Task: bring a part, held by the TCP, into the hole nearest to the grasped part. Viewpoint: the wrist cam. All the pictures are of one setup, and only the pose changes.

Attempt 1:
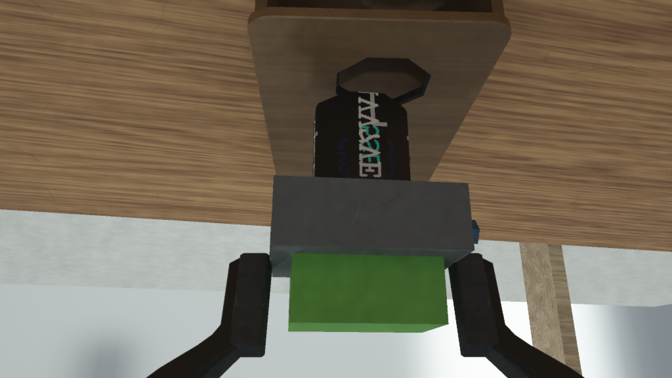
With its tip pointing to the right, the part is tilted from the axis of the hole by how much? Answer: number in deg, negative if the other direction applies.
0

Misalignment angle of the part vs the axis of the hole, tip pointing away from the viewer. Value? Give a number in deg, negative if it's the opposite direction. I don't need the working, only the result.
0

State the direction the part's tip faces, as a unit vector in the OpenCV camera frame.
[0.00, -0.93, 0.36]

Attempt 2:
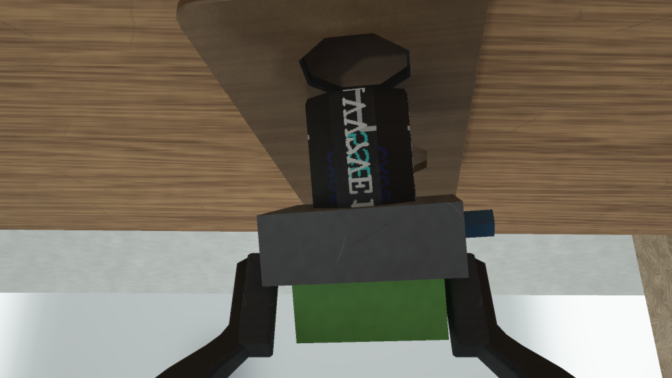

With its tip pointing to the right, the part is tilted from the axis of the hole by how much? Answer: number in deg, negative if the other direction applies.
-4

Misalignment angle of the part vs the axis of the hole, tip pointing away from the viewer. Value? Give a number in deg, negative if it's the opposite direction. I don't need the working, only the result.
-22

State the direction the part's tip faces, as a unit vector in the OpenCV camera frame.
[-0.08, -1.00, -0.01]

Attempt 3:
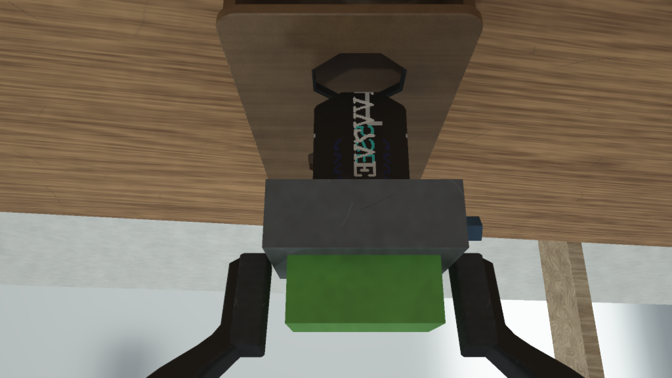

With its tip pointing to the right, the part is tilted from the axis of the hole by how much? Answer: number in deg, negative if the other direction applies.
0

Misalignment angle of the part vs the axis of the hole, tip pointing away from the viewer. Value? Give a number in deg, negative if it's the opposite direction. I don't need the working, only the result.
0

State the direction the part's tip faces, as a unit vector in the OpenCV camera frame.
[0.00, -0.93, 0.36]

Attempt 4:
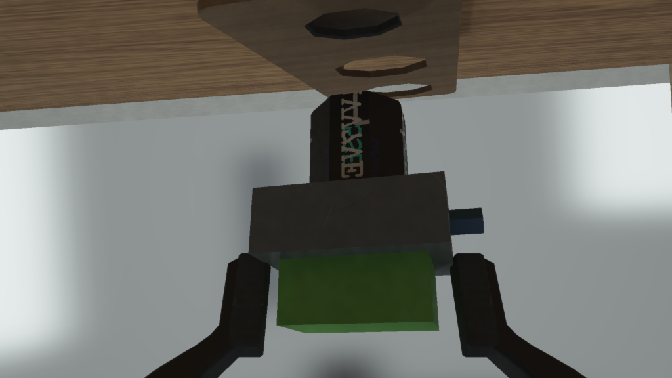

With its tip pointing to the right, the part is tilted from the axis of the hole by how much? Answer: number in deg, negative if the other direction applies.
2

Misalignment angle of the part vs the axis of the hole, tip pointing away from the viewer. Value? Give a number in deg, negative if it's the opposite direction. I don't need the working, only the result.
22

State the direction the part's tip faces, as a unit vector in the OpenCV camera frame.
[0.00, -0.93, 0.36]

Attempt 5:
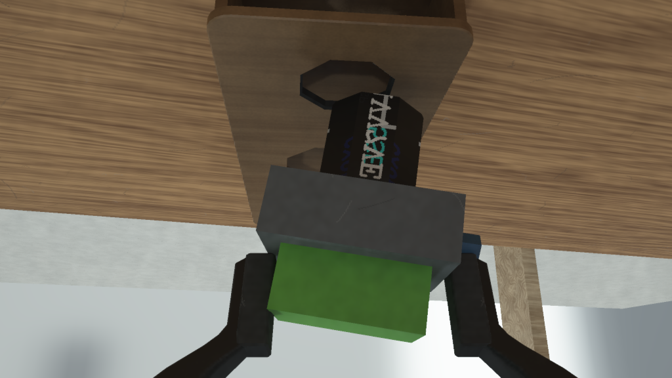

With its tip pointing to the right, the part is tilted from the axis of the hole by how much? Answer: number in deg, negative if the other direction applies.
9

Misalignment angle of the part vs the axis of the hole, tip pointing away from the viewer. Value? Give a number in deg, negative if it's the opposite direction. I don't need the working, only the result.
1

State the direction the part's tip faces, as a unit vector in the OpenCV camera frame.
[0.16, -0.92, 0.36]

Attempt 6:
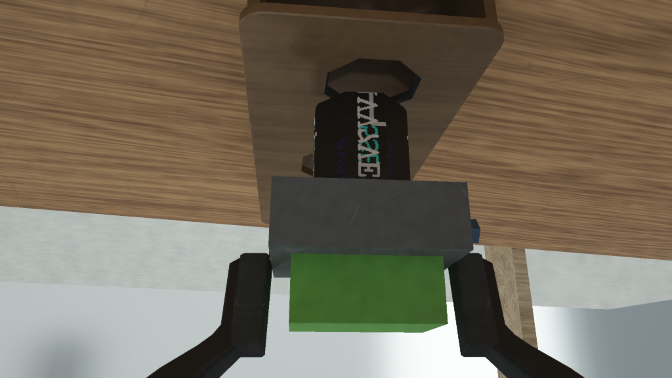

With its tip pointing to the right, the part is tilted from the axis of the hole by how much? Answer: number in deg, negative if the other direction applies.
0

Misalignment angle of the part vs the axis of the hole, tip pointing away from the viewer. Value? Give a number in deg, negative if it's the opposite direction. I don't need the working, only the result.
0

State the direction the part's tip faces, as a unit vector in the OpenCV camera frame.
[0.00, -0.93, 0.36]

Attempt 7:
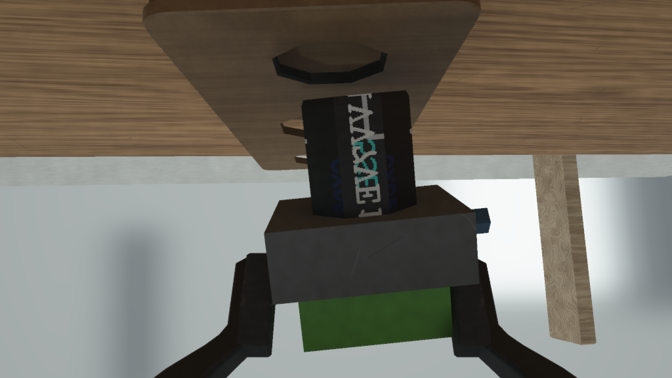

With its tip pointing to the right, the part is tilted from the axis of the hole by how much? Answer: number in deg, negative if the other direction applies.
-3

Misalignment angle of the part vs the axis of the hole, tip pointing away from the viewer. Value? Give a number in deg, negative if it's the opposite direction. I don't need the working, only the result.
-17

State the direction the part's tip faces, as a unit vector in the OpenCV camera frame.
[-0.10, -0.98, -0.16]

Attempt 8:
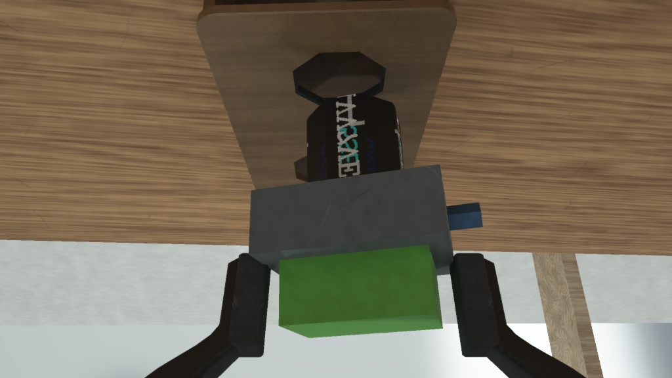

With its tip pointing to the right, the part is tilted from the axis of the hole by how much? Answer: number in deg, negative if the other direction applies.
0

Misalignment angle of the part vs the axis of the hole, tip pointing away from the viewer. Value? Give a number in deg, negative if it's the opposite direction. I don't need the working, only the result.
0

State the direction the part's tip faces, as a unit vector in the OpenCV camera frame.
[-0.03, -0.91, 0.41]
